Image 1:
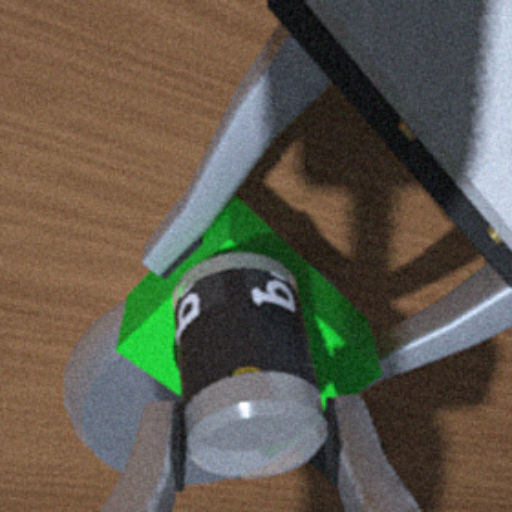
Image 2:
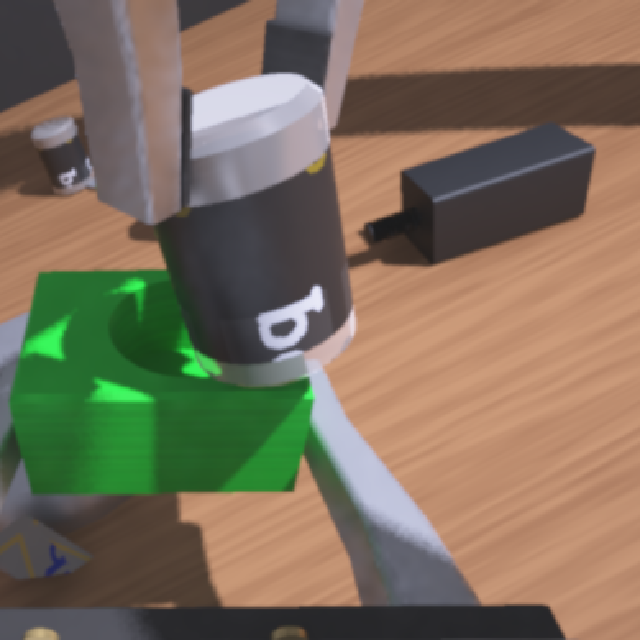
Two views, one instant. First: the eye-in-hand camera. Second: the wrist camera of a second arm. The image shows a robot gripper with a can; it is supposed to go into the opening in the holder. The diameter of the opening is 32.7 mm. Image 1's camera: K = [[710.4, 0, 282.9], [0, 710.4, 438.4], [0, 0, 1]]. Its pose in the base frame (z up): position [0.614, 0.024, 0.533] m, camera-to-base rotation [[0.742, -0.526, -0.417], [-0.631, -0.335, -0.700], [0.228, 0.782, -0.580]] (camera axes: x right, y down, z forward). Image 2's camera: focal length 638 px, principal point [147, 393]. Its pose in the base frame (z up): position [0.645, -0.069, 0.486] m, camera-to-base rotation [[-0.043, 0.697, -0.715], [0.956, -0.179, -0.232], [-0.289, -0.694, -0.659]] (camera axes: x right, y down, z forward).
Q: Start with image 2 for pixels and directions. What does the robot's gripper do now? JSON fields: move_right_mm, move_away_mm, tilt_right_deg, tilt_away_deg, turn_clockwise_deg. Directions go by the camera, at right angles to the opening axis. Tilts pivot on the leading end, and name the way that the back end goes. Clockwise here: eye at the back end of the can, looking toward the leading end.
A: {"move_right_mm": -16.9, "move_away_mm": 12.9, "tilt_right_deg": 17, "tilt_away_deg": -5, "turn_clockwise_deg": 0}
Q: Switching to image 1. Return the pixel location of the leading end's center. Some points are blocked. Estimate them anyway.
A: [234, 293]
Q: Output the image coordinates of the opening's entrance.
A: [237, 352]
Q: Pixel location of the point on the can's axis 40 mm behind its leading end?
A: [257, 440]
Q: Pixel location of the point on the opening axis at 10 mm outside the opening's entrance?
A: [237, 376]
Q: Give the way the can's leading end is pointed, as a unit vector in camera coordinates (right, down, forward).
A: [-0.15, -0.85, 0.51]
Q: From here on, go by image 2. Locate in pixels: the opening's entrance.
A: [187, 323]
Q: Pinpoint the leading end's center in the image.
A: [274, 344]
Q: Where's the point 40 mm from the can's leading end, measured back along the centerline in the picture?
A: [222, 120]
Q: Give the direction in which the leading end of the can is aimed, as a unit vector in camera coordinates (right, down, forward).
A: [0.30, 0.77, 0.57]
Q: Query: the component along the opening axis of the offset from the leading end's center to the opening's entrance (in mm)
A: 6.7 mm
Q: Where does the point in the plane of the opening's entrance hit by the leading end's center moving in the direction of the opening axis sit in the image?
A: [270, 371]
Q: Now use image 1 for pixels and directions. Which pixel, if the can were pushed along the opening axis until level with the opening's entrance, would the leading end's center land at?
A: [234, 278]
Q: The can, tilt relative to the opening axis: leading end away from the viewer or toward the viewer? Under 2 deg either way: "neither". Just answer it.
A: Toward
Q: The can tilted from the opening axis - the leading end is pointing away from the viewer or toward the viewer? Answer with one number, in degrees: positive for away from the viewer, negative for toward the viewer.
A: -17
